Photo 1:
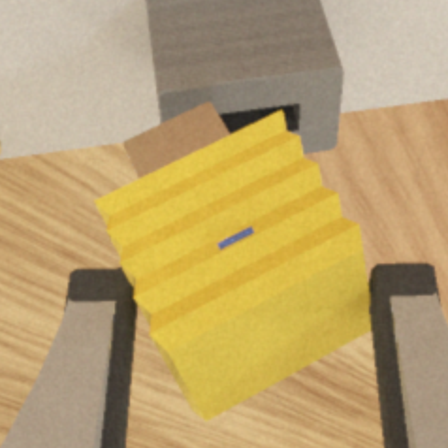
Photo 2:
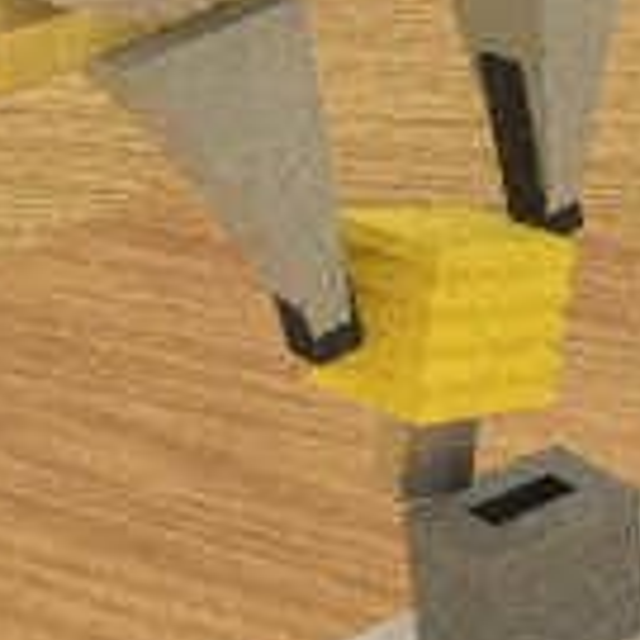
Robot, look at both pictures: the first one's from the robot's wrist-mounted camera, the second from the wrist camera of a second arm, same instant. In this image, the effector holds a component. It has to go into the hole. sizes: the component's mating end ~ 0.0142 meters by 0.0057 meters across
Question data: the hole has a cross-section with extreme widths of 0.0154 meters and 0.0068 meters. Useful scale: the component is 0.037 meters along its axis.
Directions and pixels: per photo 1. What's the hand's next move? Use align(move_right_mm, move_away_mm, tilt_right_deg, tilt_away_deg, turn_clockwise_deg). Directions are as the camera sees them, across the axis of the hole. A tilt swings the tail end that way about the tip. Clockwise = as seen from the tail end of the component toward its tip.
align(12.7, 6.7, -16, 2, 9)
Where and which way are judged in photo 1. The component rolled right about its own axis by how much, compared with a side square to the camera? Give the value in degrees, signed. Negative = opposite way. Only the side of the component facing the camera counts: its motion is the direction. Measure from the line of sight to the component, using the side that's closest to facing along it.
5
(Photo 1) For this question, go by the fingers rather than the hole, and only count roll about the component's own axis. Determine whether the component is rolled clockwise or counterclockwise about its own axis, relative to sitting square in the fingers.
Counterclockwise
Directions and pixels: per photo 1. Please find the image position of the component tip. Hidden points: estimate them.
[170, 132]
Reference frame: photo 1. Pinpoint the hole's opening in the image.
[252, 123]
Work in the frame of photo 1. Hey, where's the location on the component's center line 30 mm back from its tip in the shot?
[255, 290]
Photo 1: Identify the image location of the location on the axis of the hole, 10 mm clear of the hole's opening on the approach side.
[263, 173]
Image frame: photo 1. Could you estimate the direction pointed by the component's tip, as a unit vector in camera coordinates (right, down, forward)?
[-0.44, -0.61, 0.66]
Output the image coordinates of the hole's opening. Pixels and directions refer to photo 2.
[522, 499]
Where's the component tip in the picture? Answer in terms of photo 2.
[421, 490]
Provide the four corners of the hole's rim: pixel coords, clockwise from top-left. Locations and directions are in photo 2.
[465, 509], [549, 472], [579, 489], [494, 527]
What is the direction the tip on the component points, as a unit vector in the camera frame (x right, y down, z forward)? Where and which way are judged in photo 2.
[-0.15, 0.93, 0.32]
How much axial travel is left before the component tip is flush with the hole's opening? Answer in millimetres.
4 mm
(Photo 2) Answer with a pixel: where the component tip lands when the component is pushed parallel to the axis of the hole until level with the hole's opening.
[424, 517]
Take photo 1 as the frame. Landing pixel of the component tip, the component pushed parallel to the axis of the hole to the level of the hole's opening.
[167, 110]
